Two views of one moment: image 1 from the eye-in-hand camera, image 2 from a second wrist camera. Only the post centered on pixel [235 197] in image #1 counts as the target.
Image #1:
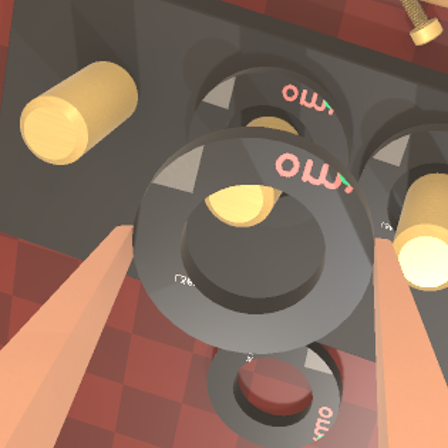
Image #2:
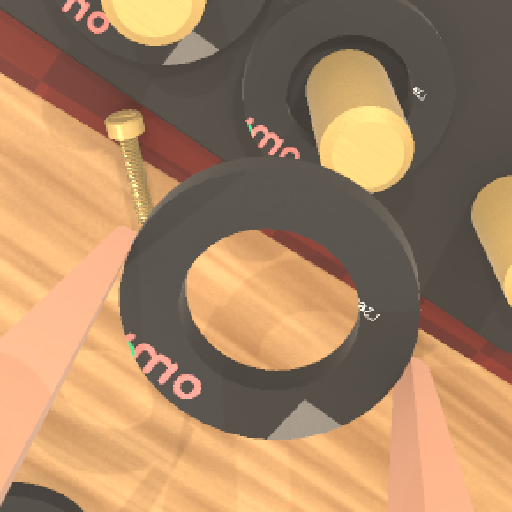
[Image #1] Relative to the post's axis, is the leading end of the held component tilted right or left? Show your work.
Leading end at [256, 236]
10 mm back along its center line: [250, 263]
If it were straight, that would be at [240, 262]
The difference has a component of 9.4 px right
At about 5.89 px/mm, that's 9.4 / 5.89 = 1.6 mm
Its back end leans asin(1.6 / 10) = 9° that way, so its leading end points left
Answer: left
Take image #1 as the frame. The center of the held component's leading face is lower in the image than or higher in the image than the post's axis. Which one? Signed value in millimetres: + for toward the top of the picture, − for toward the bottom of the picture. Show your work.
Leading end at [256, 236], post at [235, 197]
Gap along the axis ≈ 39.3 mm
Pushed straight on, it lands at [303, 157]
Its miss has a component of 44.5 px toward the top of the picture
Scale that way ≈ 4.27 px/mm
Offset = 44.5 / 4.27 = 10.4 mm
Answer: 10.4
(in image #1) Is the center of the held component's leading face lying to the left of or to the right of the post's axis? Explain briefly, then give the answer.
Leading end at [256, 236], post at [235, 197]
Gap along the axis ≈ 39.3 mm
Pushed straight on, it lands at [303, 157]
Its miss has a component of 68.8 px right
Scale that way ≈ 4.49 px/mm
Offset = 68.8 / 4.49 = 15.3 mm
Answer: right
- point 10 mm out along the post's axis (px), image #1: [222, 215]
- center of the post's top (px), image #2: [368, 155]
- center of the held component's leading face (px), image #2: [273, 293]
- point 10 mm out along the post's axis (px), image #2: [375, 179]
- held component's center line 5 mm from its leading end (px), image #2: [270, 310]
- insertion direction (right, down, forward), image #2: [-0.11, -0.47, 0.88]
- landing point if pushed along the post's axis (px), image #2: [262, 177]
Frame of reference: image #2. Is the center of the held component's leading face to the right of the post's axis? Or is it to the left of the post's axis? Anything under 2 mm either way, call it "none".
left
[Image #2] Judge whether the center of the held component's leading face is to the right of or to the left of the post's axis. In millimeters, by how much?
18.5 mm left
